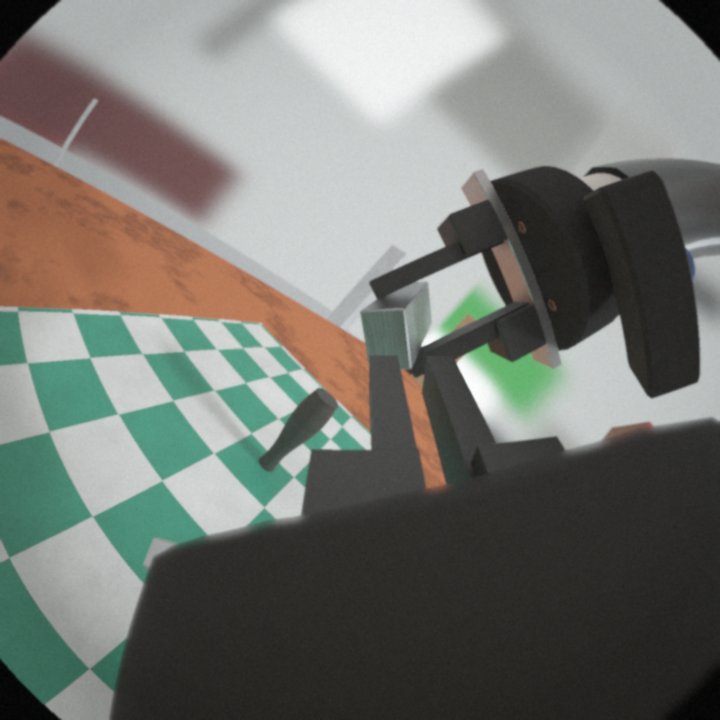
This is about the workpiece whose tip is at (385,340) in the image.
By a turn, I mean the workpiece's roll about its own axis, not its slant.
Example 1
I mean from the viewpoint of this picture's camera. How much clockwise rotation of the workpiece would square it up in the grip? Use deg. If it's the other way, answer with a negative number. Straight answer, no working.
-20
